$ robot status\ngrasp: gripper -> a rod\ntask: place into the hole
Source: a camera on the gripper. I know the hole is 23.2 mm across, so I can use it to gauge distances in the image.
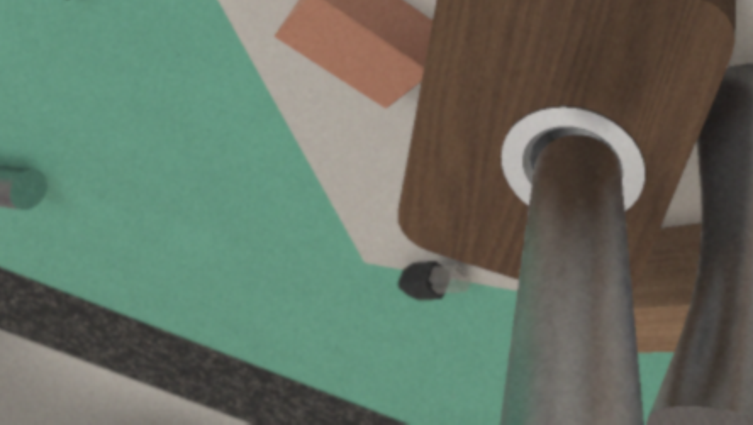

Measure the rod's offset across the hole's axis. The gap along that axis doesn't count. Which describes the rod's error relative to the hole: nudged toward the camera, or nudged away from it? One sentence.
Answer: It's nudged toward the camera.

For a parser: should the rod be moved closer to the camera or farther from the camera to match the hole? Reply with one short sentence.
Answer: It should be moved farther from the camera.

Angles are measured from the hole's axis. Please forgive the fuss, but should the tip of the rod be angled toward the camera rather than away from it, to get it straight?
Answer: Yes

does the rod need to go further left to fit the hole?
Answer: yes

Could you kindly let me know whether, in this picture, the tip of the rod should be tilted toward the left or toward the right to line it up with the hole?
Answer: The tip should be tilted toward the right.

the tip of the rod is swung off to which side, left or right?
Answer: left
